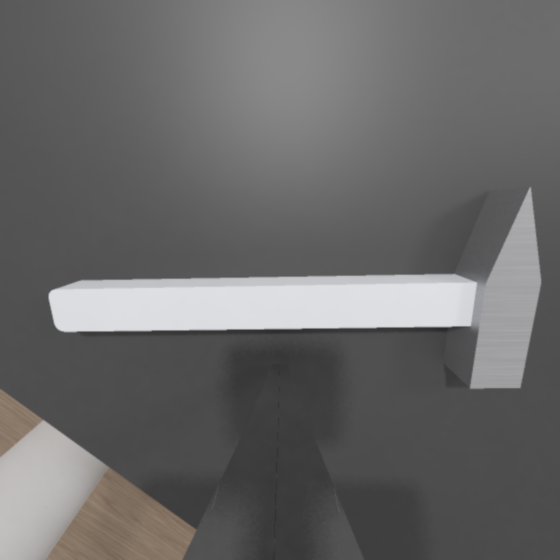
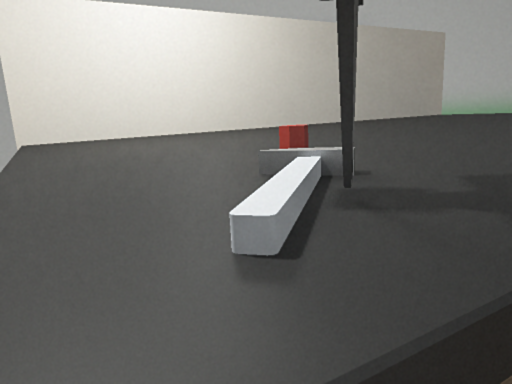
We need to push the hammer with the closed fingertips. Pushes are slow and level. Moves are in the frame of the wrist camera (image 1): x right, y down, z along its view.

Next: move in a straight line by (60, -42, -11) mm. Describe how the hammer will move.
It slides, and turns clockwise by about 25° (seen from above).

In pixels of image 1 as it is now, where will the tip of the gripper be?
(410, 283)

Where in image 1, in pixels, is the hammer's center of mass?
(460, 306)
